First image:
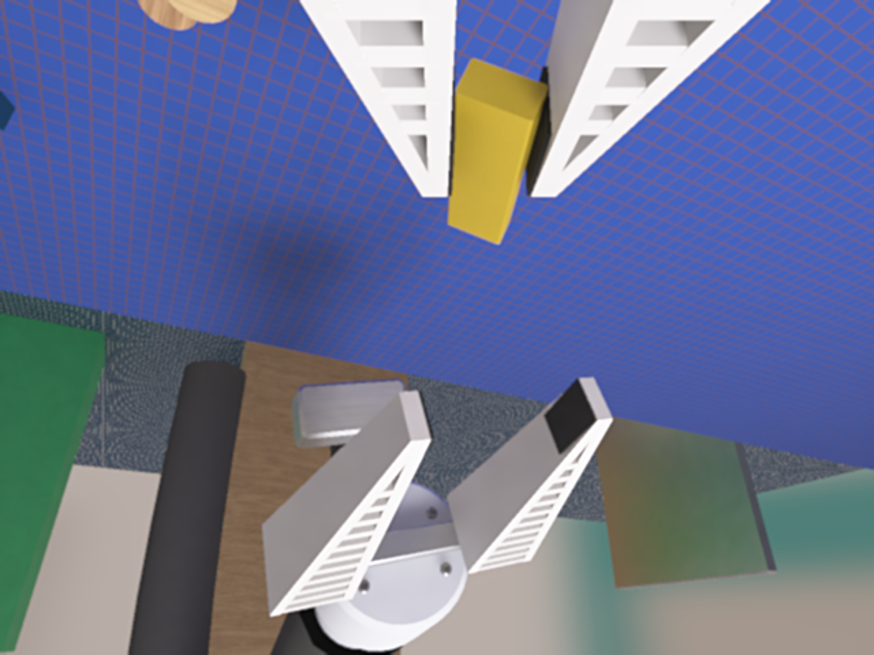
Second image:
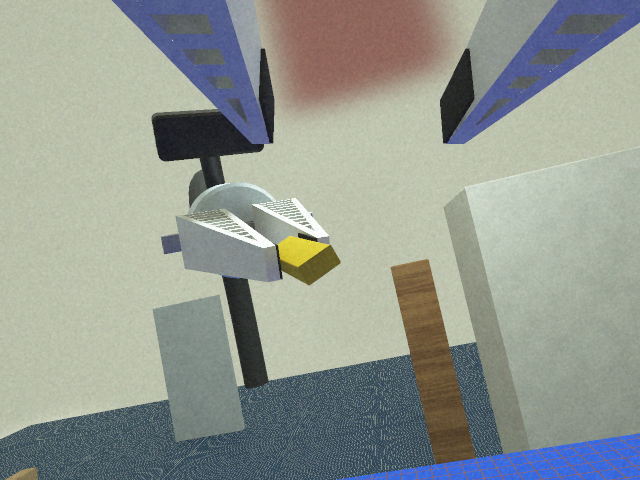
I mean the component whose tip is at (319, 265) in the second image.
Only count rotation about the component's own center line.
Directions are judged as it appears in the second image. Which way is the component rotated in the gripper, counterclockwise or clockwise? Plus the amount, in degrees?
23.7° counterclockwise
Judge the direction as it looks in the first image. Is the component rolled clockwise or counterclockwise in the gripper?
Clockwise
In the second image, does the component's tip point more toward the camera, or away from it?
Toward
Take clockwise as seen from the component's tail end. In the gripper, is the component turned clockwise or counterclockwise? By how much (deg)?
23.7° clockwise
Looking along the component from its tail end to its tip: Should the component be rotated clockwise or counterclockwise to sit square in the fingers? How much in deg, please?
23.7° counterclockwise
